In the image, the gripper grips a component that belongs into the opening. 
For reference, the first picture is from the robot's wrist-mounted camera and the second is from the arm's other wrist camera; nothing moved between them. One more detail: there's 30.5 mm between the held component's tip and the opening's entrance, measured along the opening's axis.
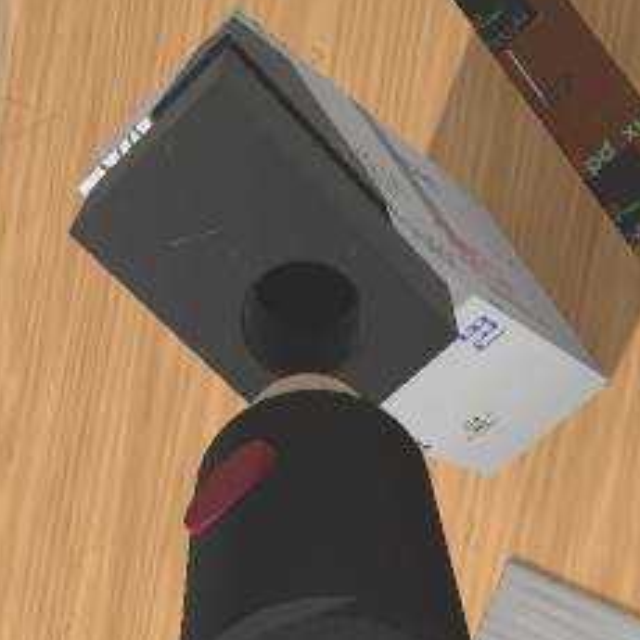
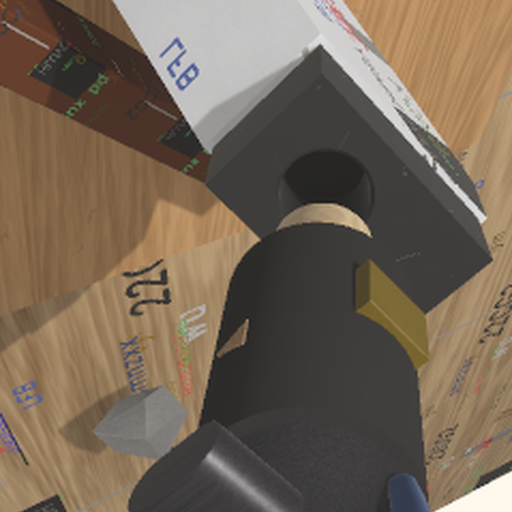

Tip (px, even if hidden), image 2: (322, 248)
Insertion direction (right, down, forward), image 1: [0.00, -0.54, 0.84]
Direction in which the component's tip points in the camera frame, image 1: [-0.05, -0.51, 0.86]
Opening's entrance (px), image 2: (324, 197)
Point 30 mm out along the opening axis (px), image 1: (301, 409)
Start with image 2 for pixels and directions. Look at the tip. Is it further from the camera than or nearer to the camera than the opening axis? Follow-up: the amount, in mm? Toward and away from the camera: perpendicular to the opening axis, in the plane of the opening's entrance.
3.0 mm nearer
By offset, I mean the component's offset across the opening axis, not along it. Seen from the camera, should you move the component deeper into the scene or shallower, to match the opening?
Deeper
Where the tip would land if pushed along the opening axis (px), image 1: (311, 341)
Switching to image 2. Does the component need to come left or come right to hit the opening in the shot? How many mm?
Right, 0.7 mm
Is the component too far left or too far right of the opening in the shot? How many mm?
Left, 0.7 mm
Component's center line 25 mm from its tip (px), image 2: (317, 327)
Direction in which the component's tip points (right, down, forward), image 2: [0.04, -0.57, 0.82]
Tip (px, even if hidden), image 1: (308, 433)
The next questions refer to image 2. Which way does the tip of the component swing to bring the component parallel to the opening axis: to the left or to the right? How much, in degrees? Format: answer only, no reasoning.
3° left
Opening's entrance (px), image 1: (304, 321)
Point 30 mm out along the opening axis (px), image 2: (328, 264)
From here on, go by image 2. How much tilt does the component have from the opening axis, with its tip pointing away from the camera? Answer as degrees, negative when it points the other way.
-2
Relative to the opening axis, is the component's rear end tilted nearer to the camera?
No
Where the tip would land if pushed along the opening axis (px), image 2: (320, 181)
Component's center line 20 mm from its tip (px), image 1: (313, 503)
